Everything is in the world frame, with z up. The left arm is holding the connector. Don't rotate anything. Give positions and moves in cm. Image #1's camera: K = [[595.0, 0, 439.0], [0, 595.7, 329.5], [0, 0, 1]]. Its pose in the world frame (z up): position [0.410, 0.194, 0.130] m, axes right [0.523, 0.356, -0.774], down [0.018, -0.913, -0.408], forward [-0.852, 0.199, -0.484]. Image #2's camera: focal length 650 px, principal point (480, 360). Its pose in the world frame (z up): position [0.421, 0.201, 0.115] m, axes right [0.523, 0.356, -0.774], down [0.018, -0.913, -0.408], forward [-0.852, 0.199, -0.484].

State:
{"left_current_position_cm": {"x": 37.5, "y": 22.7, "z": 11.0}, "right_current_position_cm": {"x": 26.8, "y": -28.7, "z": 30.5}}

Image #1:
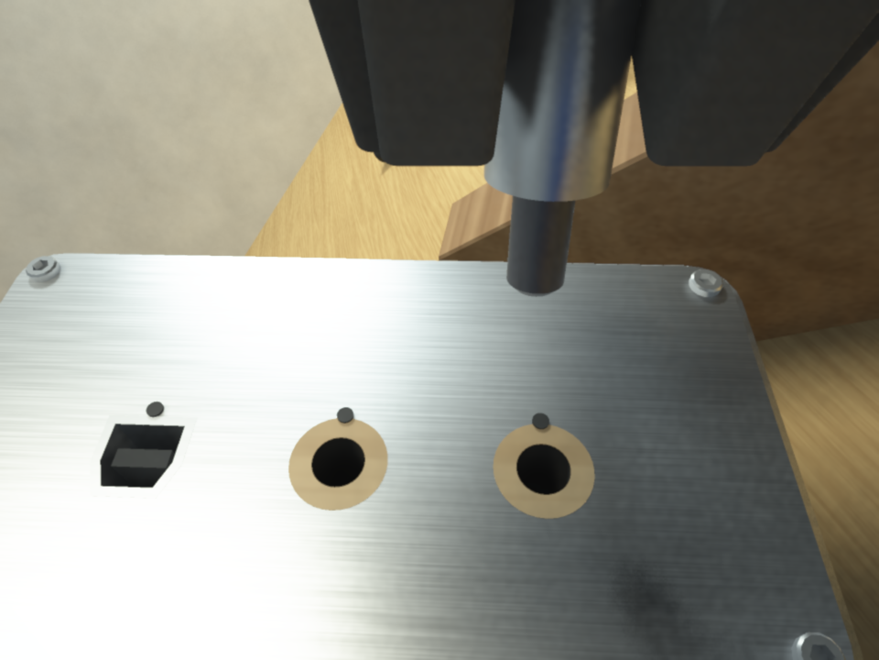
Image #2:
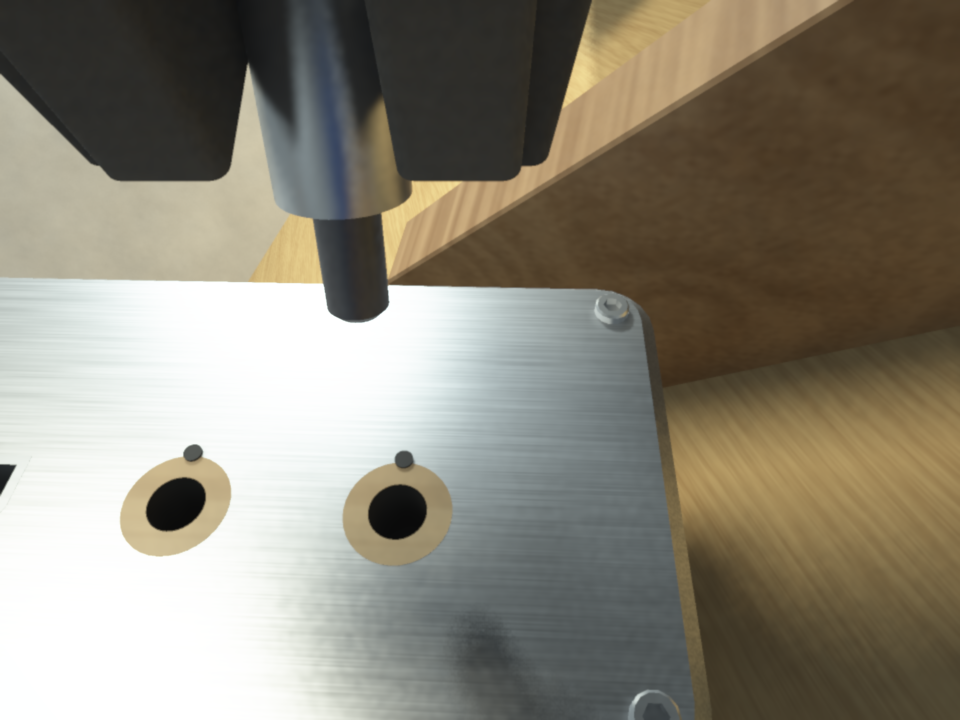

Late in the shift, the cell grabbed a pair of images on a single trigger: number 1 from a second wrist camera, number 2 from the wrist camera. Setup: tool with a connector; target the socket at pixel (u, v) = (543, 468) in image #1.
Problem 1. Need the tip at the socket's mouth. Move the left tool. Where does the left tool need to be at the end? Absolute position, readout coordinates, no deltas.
{"x": 37.0, "y": 21.2, "z": 9.6}
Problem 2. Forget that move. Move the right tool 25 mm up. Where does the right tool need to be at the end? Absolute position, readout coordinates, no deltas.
{"x": 26.8, "y": -28.7, "z": 33.0}
